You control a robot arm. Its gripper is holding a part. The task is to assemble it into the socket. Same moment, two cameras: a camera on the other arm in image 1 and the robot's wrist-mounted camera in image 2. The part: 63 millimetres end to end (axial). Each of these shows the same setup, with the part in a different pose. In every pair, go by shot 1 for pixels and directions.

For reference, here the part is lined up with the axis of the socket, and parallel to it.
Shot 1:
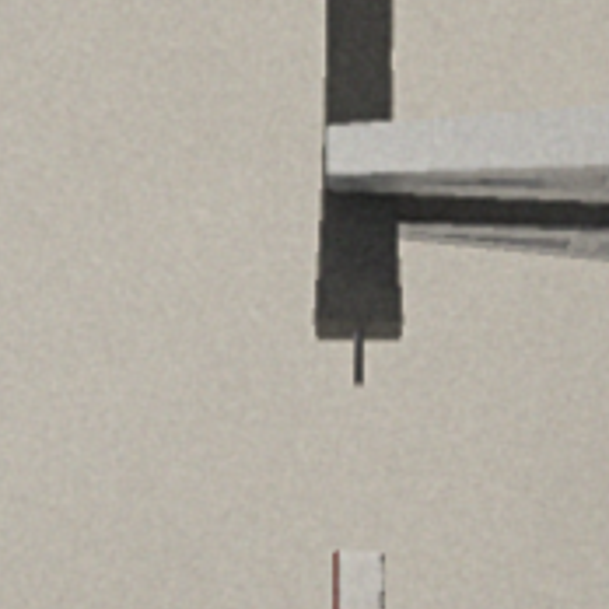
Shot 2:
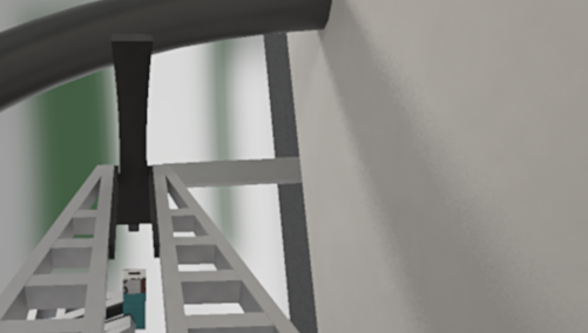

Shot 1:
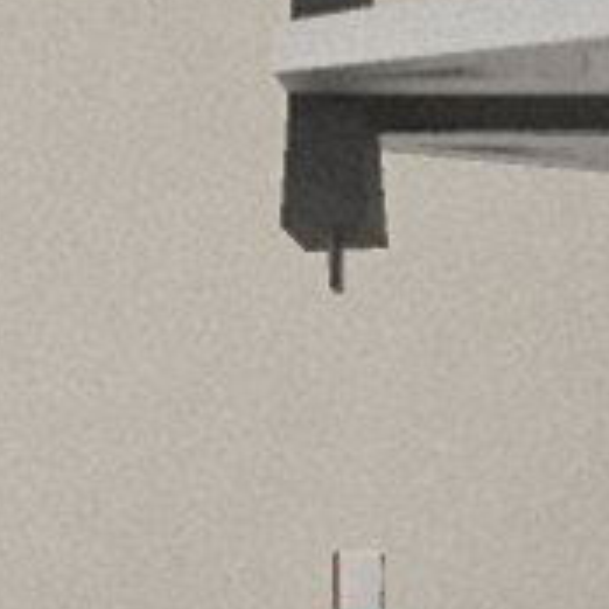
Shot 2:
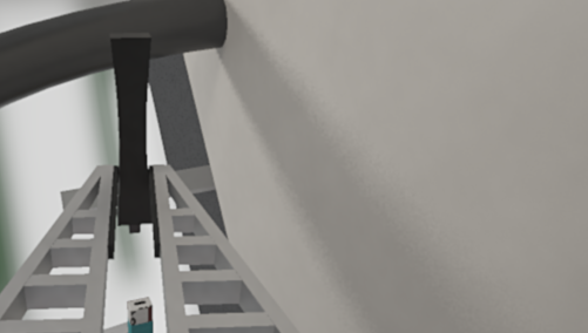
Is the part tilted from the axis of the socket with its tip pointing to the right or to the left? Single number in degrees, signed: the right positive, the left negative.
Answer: 0.6
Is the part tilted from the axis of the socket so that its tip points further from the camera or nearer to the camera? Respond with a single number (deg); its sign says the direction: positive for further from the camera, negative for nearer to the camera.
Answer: -0.1
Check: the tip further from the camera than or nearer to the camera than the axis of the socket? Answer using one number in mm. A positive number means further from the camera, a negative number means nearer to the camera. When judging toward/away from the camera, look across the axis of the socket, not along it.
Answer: -0.6
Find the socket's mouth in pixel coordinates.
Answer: (358, 551)
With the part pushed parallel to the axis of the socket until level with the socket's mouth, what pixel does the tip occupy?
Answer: (336, 551)
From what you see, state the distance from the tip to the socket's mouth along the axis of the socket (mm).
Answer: 27.2

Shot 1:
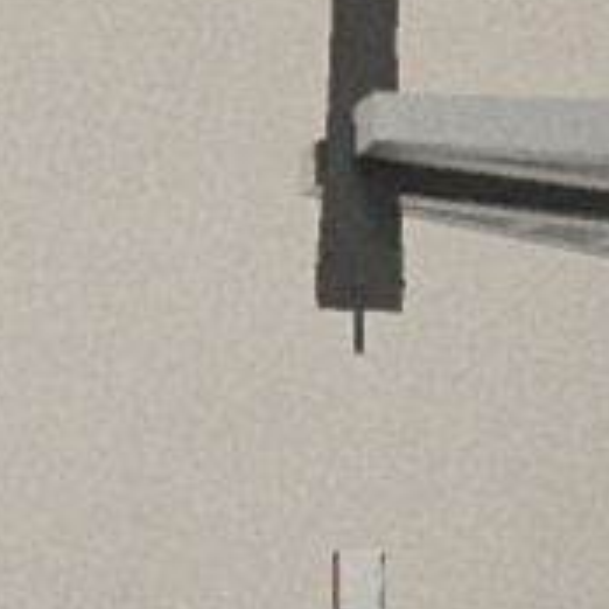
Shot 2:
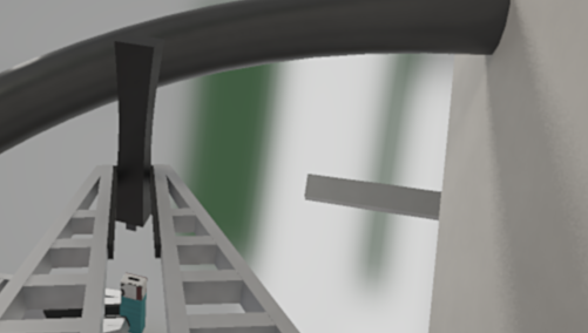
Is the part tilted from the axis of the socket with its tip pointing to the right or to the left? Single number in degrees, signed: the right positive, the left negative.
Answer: -0.9
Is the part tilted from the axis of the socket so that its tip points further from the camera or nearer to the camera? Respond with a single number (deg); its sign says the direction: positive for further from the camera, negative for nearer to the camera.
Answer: -2.0
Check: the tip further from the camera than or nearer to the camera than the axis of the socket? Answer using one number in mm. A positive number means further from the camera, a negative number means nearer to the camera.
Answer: -1.2
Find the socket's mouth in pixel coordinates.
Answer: (358, 551)
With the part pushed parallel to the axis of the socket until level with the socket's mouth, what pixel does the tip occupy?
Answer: (358, 551)
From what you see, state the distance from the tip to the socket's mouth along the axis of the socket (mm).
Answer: 20.8

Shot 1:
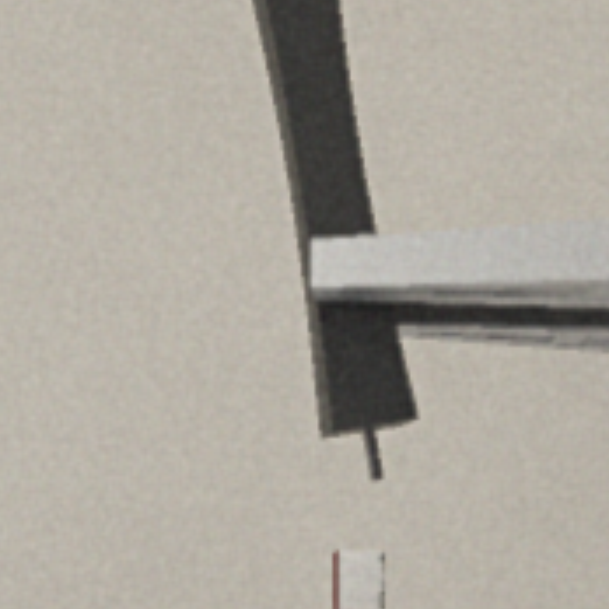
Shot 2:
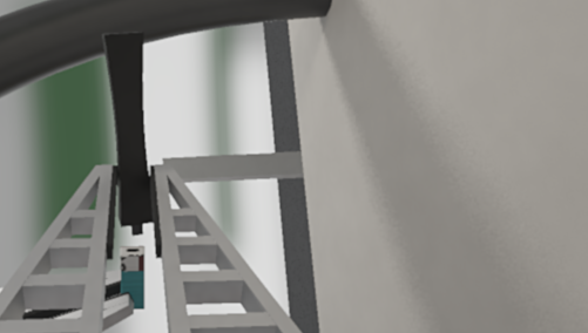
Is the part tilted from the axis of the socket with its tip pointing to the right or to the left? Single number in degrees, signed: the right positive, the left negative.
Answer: 9.8
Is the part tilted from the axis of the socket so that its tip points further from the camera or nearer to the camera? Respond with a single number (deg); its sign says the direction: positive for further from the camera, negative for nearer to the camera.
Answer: 3.7
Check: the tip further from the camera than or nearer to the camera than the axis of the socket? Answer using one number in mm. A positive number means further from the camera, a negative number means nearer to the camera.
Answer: 1.7
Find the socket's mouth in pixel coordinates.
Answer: (358, 551)
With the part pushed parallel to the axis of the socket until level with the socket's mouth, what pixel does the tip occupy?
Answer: (377, 552)
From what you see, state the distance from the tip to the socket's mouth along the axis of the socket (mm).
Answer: 7.6

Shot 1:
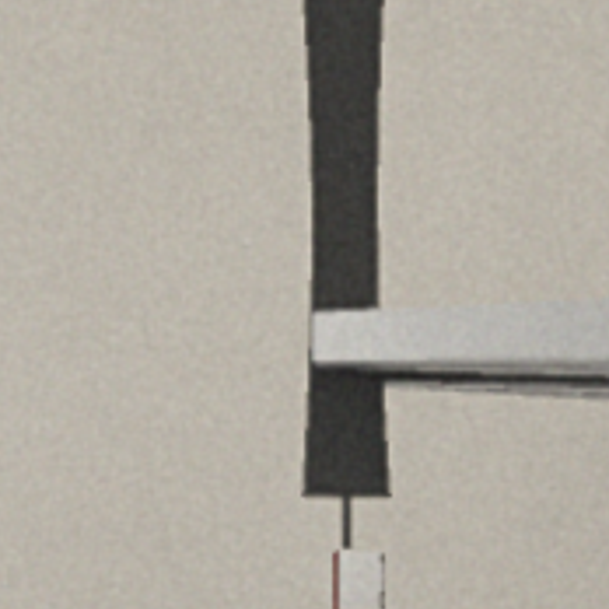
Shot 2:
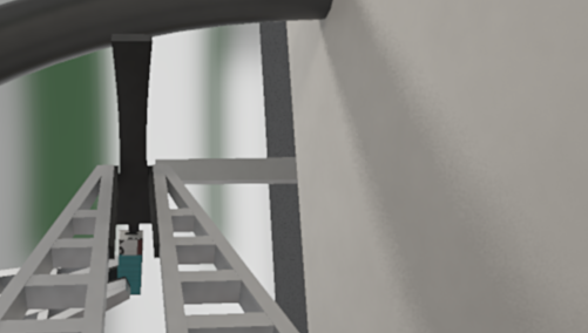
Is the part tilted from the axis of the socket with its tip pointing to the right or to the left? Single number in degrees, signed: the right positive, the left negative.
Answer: 0.4
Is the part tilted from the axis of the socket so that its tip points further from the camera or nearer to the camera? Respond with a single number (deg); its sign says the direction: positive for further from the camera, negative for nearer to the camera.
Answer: 2.2
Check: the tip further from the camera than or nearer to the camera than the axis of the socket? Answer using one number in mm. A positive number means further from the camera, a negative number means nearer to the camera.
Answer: 0.9
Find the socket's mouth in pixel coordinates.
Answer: (358, 551)
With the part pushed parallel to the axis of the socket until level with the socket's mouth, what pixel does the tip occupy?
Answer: (347, 551)
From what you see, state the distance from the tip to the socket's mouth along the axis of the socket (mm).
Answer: 0.2
